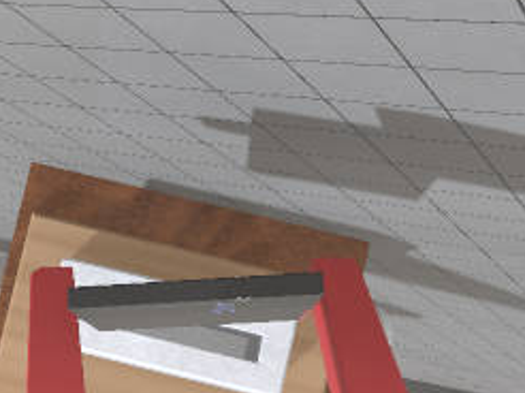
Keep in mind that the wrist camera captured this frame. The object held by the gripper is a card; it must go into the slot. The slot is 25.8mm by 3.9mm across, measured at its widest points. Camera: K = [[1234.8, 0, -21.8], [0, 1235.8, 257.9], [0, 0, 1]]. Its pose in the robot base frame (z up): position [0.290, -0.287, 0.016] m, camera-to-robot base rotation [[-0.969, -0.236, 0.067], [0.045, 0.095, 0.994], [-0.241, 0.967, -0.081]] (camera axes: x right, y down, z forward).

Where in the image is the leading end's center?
(198, 317)
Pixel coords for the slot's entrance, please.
(170, 326)
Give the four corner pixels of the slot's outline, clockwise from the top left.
(84, 291), (263, 335), (257, 362), (78, 318)
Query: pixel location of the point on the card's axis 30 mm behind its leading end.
(193, 292)
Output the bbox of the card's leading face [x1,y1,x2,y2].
[98, 302, 302, 331]
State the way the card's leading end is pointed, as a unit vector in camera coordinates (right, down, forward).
[0.19, 0.13, 0.97]
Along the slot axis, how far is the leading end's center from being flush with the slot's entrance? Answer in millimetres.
Can't tell exactly from nearly end-on: probably 20 to 39 mm. A side view would settle it.
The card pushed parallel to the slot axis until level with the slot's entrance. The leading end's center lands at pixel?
(174, 326)
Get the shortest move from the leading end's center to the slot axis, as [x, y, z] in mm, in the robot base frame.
[0.4, 0.0, 0.2]
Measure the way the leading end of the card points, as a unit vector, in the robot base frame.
[-0.15, 0.99, 0.00]
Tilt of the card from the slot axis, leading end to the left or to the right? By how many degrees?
right, 8°
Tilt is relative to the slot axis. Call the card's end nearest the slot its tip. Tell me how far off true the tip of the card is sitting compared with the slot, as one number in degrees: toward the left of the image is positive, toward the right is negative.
-8°
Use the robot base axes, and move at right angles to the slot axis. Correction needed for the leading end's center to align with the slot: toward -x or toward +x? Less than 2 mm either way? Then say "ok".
ok
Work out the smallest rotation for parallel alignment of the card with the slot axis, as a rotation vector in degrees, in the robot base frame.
[0, 0, -9]
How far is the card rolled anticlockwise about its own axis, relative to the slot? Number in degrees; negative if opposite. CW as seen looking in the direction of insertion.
17
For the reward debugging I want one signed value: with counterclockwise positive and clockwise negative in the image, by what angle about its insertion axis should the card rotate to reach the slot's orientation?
-17°
